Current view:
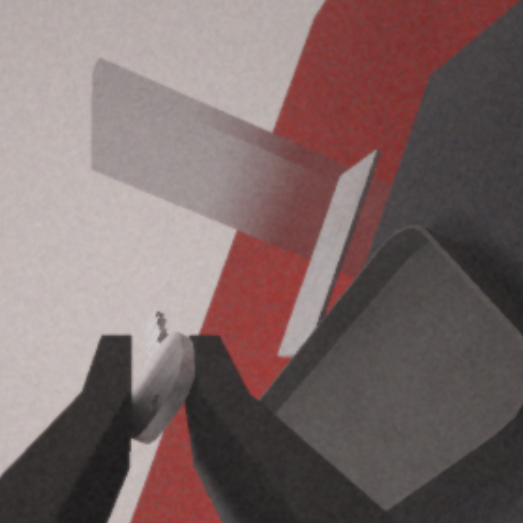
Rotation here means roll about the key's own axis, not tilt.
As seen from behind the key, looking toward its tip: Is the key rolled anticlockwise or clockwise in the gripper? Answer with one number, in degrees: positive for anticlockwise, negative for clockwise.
-29
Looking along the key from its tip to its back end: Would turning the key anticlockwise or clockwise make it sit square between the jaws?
Clockwise
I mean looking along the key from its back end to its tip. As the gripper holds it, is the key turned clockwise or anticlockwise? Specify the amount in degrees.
29 deg clockwise
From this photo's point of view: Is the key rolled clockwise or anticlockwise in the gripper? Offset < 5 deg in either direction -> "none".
Clockwise
